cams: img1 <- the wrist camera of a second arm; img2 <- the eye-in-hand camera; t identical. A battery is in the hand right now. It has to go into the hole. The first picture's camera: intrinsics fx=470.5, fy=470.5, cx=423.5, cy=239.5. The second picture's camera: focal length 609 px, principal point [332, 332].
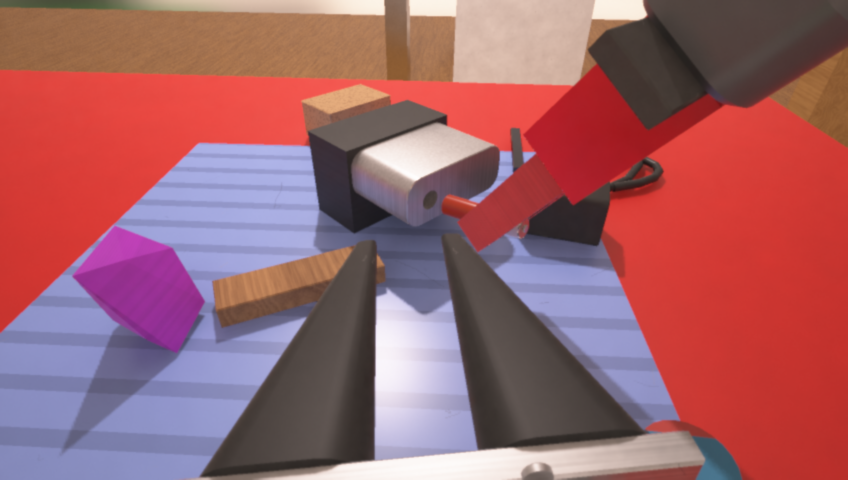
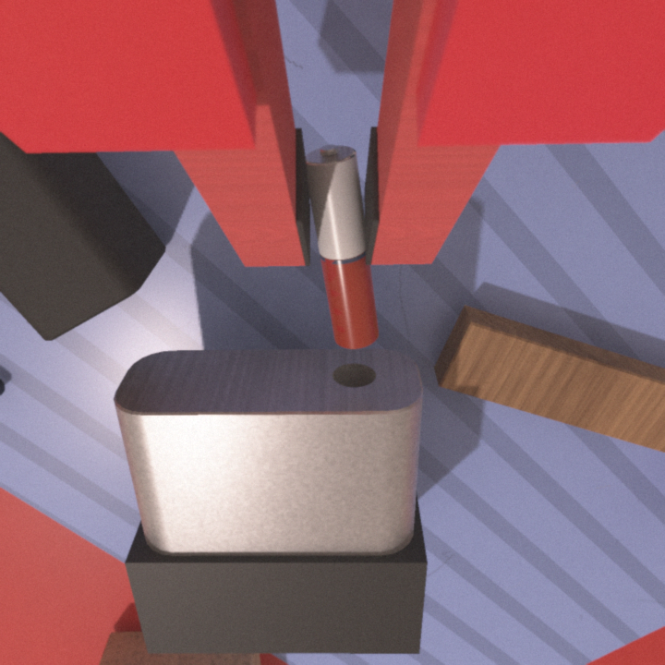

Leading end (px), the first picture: [447, 204]
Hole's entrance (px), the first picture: [430, 200]
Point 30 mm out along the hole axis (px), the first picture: [472, 223]
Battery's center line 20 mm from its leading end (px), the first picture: [479, 214]
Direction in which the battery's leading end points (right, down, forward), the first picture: [-0.77, -0.29, 0.56]
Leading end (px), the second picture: [356, 336]
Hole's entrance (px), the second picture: [354, 375]
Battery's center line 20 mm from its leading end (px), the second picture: [345, 262]
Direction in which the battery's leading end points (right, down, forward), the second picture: [0.14, 0.81, 0.56]
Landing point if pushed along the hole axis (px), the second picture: [356, 382]
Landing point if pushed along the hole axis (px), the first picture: [429, 195]
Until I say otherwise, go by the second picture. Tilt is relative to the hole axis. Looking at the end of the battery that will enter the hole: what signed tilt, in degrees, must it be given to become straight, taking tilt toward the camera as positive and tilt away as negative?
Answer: 6°
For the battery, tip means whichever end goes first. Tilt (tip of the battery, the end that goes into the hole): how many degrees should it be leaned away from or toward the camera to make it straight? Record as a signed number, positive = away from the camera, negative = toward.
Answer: -6°
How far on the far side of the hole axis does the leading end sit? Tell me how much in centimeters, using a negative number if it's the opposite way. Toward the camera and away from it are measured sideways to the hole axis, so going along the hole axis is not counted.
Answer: -0.31
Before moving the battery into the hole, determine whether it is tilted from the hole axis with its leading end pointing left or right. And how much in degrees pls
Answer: 7° right
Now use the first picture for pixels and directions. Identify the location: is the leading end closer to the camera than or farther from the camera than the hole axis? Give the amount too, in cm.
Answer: 0.24 cm closer
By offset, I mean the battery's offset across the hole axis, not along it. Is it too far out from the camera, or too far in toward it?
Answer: Too far in toward the camera, 2.4 mm.
